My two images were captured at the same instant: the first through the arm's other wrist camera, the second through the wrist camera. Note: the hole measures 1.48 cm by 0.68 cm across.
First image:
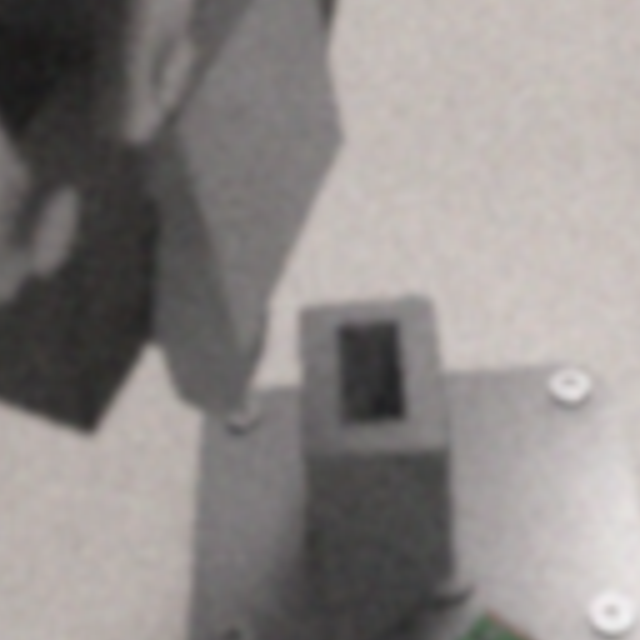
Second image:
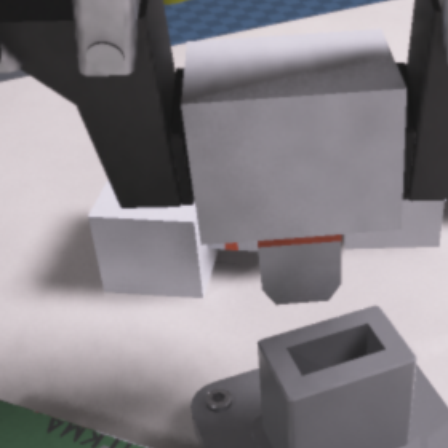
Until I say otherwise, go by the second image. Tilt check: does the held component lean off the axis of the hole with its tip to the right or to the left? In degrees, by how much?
1° right
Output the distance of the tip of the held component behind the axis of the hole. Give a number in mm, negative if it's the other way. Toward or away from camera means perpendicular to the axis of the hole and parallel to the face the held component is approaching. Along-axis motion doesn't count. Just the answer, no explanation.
13
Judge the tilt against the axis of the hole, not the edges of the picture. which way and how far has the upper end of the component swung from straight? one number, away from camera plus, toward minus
+2°
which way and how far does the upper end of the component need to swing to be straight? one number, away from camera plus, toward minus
-2°
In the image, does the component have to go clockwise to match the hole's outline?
No.
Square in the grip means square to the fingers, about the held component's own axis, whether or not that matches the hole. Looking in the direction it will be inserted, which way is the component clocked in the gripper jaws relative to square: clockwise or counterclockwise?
Counterclockwise
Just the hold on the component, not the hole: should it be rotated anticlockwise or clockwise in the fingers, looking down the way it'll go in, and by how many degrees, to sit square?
Clockwise, 3°
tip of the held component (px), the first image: (234, 383)
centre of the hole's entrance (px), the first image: (370, 370)
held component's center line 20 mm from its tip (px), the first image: (188, 233)
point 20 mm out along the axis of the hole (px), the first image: (349, 214)
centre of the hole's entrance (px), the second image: (336, 348)
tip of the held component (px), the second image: (301, 296)
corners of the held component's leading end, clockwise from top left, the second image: (274, 291), (326, 287), (329, 300), (275, 305)
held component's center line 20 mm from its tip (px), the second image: (296, 200)
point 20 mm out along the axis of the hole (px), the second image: (337, 252)
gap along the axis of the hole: 0 mm
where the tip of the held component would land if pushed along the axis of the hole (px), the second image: (301, 297)
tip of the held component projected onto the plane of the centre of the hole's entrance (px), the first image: (234, 385)
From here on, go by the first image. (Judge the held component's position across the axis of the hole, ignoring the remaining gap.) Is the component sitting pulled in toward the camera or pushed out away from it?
Pushed out away from the camera, 1 mm.
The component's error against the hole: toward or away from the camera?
Away
